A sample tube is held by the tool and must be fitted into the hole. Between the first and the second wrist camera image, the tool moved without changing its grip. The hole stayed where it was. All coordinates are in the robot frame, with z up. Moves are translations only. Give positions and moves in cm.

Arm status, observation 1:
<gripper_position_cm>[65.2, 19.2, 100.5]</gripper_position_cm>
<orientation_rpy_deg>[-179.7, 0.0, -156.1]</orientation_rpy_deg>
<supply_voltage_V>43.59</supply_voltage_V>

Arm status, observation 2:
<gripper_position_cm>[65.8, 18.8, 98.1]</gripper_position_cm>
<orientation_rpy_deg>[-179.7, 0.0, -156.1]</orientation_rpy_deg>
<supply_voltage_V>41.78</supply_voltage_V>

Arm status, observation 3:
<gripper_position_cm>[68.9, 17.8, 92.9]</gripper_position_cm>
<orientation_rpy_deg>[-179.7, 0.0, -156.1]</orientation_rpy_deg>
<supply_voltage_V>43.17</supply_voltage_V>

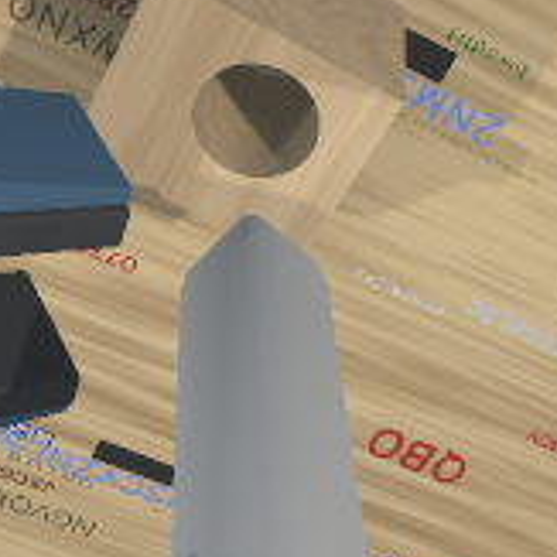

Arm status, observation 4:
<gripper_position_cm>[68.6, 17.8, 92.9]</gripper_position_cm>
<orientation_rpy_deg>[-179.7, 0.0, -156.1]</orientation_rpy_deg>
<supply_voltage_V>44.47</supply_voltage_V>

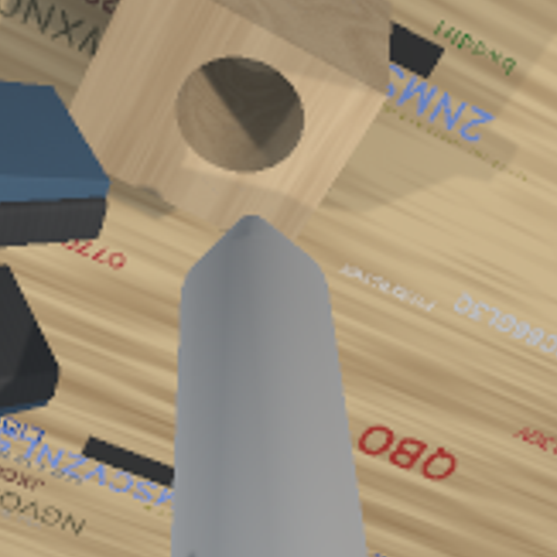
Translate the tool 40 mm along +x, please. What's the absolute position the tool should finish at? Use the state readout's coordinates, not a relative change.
[72.6, 17.8, 92.9]

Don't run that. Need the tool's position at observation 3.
[68.9, 17.8, 92.9]
